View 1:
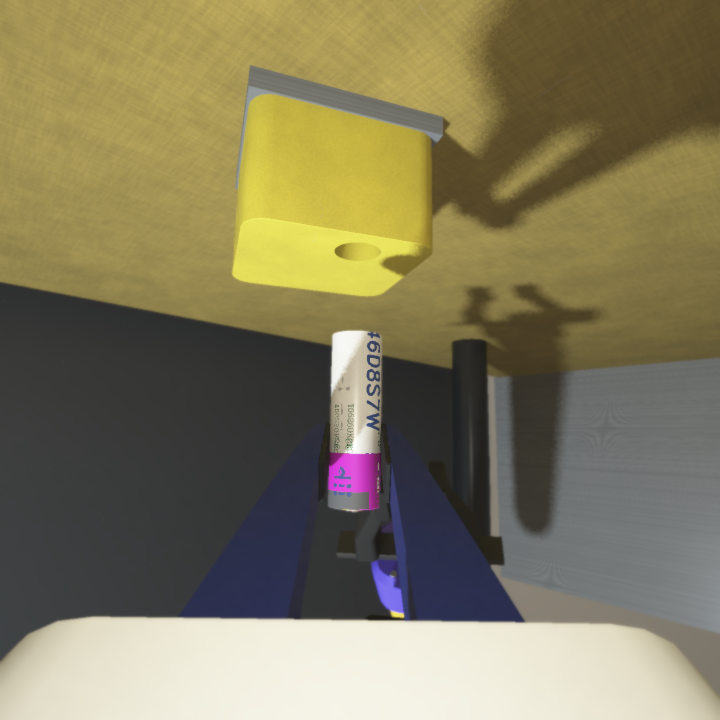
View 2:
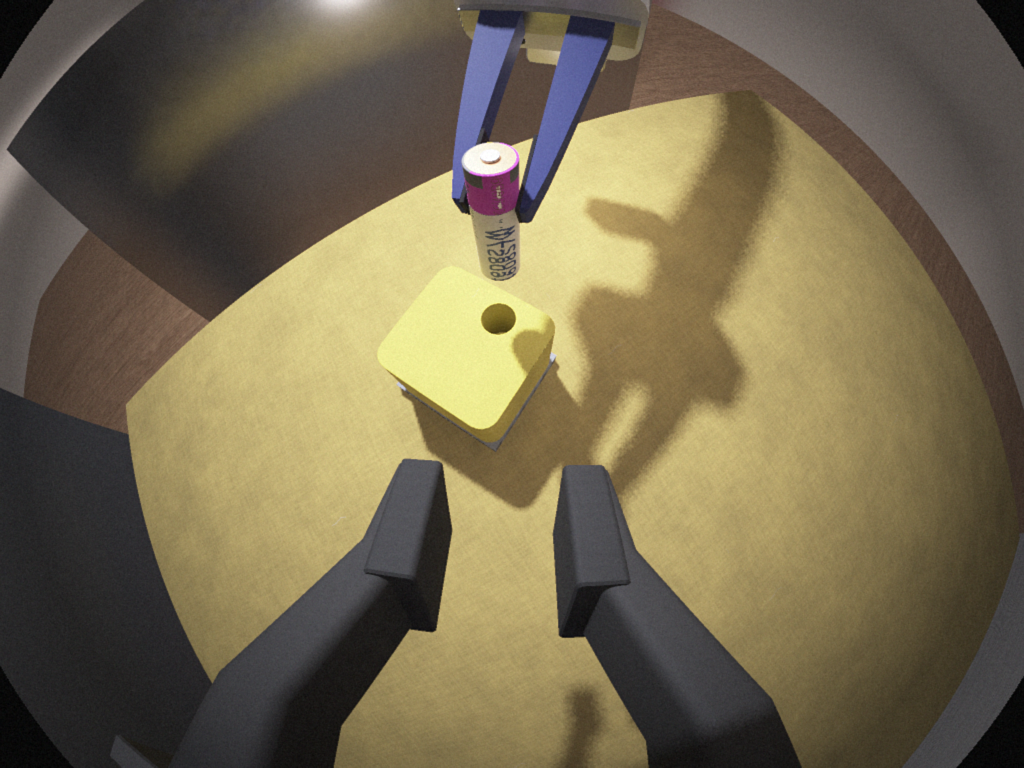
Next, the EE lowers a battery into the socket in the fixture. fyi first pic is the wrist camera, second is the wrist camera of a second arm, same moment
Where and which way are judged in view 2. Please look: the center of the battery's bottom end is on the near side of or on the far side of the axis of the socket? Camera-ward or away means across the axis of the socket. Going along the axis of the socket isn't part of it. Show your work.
View 2: tip at (500, 264), socket at (498, 318)
View 1: tip at (357, 335), socket at (357, 252)
Let g be the gap along the axis, d the offset away from view 2's camera, and s the offset to the right in view 2
s ≈ 4.2 mm
In view 2 it looks 27.7 mm out along the axis: 0.46 g + 0.89 d - 0.02 s = 27.7
In view 1 it looks 34.5 mm out along the axis: 0.92 g - 0.36 d - 0.14 s = 34.5
Solving: g = 41.9 mm, d = 9.6 mm
Answer: far side
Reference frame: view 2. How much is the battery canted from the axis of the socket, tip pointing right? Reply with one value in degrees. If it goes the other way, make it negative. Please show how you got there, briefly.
Tip at (500, 264)
50 mm back along its center line: (493, 195)
If it were straight, that would be at (493, 195)
The difference has a component of 0.0 px right
At about 2.49 px/mm, that's 0.0 / 2.49 = 0.0 mm
Its tail end leans asin(0.0 / 50) = 0° that way
Answer: 0
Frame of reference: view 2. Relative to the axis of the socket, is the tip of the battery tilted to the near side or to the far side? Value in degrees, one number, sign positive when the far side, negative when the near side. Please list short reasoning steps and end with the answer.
If it were straight, the battery would be seen about 35° from end-on
It's seen about 35° from end-on
Its tail end leans 35 - 35 = 0°
Answer: 0
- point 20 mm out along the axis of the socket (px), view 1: (356, 293)
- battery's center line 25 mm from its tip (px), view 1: (356, 394)
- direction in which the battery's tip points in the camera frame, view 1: [0.02, -0.99, 0.17]
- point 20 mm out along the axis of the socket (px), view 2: (496, 302)
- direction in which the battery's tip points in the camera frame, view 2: [0.02, 0.32, 0.95]
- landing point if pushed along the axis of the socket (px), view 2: (503, 303)
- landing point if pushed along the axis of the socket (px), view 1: (358, 242)
